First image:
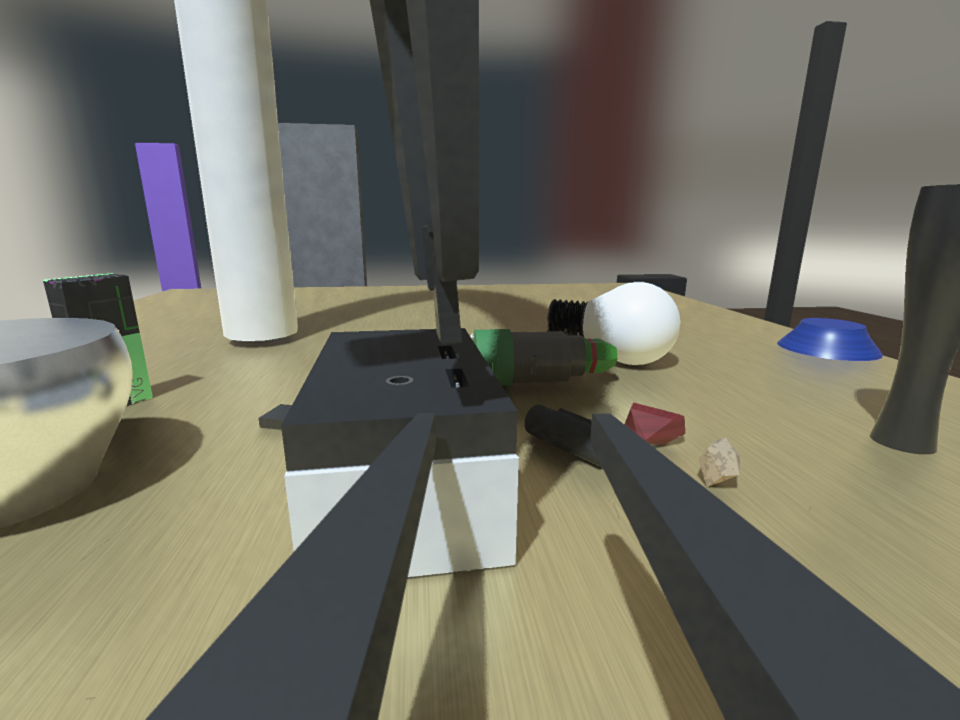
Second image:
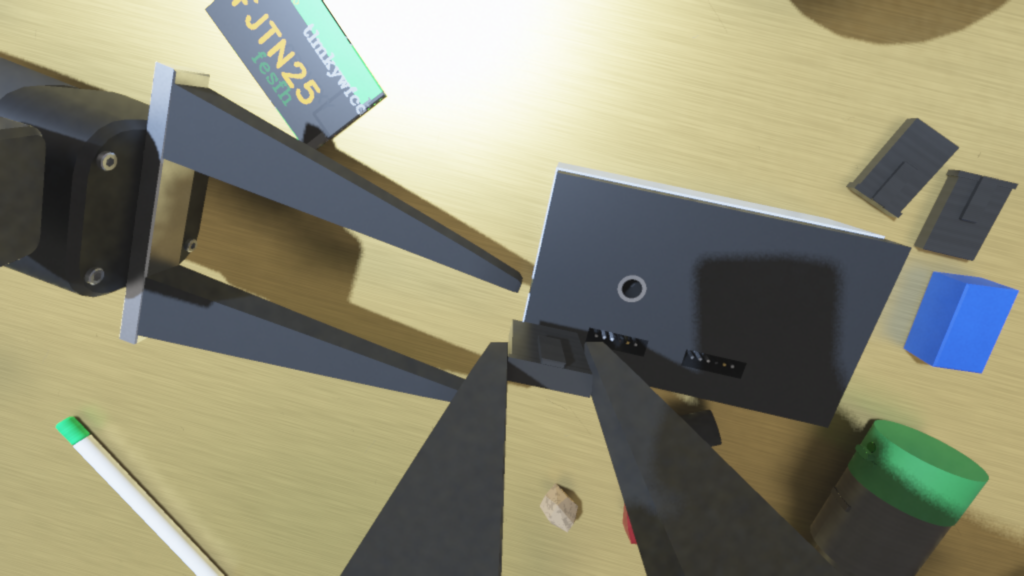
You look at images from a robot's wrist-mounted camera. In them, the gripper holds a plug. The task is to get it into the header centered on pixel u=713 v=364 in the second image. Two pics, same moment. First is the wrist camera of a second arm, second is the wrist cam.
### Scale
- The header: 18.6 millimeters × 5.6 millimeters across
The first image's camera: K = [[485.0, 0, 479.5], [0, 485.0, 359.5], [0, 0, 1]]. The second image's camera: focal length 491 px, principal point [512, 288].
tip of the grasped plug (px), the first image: [448, 338]
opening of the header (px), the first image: [446, 352]
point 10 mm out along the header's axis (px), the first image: [446, 325]
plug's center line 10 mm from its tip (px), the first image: [445, 299]
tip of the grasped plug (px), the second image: [542, 334]
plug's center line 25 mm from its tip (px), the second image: [548, 372]
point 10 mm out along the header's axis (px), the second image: [723, 379]
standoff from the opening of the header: 18.6 mm
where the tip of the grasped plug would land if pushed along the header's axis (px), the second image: [545, 311]
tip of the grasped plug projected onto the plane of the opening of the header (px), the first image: [449, 406]
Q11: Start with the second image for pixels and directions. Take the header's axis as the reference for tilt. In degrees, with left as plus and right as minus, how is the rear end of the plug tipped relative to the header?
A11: -7°
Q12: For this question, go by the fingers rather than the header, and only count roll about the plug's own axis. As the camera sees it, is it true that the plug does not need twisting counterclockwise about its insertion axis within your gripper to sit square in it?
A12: No
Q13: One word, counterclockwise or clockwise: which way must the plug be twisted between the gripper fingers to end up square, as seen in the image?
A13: counterclockwise
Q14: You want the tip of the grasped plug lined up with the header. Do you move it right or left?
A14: right
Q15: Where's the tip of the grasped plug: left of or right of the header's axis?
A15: left
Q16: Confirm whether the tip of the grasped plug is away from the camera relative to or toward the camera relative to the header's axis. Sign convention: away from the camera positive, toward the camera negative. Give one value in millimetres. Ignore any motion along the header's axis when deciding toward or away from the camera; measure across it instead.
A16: -31.2
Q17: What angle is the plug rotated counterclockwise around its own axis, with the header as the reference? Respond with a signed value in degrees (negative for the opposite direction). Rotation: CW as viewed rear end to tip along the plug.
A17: -1
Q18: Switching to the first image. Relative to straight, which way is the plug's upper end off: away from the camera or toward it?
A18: Its upper end is off away from the camera.
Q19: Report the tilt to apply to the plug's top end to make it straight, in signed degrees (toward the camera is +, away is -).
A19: +5°
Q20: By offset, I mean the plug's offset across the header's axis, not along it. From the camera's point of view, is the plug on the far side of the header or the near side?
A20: The near side
